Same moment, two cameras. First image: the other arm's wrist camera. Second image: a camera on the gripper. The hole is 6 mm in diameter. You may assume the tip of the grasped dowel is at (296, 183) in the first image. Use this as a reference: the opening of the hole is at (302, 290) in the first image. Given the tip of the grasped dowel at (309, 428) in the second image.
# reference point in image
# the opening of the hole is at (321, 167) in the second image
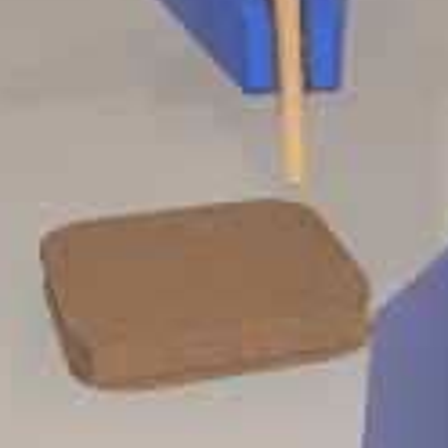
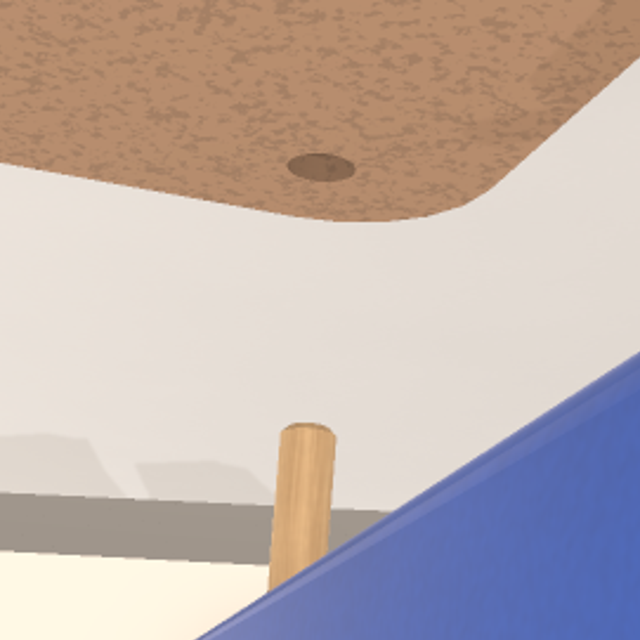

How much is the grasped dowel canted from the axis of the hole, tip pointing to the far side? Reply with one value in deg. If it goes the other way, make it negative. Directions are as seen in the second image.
0.0
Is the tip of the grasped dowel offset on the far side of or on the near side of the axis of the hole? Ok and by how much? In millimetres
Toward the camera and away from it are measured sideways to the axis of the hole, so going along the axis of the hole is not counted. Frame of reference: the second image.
near side, 1.6 mm
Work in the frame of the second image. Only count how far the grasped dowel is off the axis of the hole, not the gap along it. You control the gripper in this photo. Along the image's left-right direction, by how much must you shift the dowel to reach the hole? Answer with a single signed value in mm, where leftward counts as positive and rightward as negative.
+0.7 mm
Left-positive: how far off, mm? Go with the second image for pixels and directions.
-0.7 mm
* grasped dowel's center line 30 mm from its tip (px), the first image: (288, 38)
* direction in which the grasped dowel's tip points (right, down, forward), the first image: [-0.02, 0.88, 0.47]
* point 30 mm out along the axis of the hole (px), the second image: (293, 510)
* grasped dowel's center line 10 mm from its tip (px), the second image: (299, 545)
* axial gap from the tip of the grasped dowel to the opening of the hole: 23.3 mm
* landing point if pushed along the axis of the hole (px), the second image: (330, 160)
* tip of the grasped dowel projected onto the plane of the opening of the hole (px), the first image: (301, 287)
